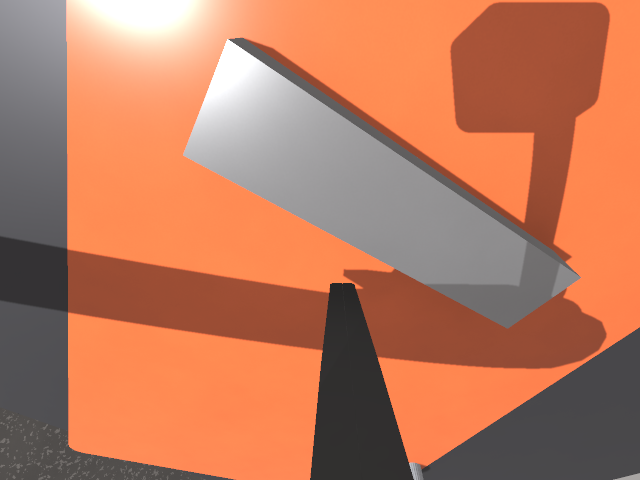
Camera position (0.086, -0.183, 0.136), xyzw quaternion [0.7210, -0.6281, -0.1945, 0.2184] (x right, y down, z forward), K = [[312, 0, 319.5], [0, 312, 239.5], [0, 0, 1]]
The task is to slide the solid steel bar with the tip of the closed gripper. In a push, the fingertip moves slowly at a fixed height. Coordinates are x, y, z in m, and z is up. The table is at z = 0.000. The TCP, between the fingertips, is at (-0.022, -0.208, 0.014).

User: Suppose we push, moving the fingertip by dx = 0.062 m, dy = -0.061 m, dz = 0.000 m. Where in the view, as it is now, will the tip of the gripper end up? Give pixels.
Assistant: (507, 193)

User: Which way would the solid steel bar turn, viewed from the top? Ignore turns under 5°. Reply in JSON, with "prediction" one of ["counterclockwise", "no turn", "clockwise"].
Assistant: {"prediction": "counterclockwise"}
